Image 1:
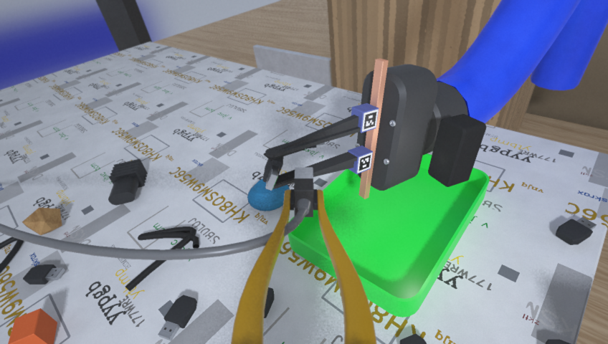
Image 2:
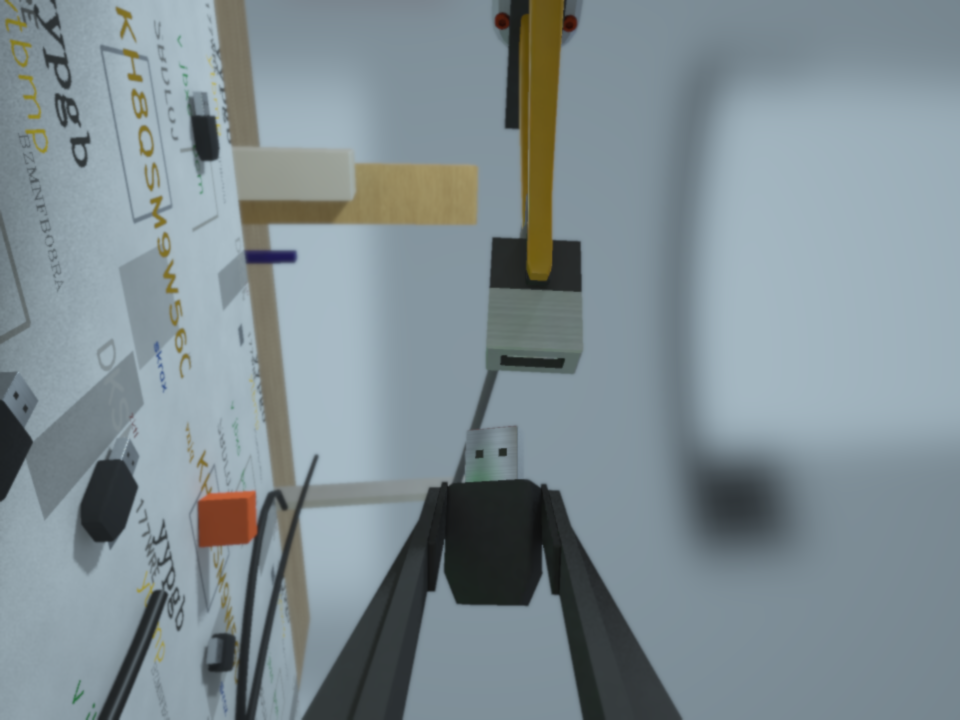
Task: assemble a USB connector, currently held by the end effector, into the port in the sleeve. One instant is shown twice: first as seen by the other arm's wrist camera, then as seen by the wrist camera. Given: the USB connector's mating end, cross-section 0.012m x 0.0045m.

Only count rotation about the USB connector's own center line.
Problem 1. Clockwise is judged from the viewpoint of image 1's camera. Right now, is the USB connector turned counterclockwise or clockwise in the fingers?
Clockwise

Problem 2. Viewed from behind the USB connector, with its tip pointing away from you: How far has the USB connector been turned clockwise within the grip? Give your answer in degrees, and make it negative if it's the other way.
-21

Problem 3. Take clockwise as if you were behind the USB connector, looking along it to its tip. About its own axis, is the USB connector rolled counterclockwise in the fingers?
Yes

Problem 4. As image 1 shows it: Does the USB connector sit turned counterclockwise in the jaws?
No
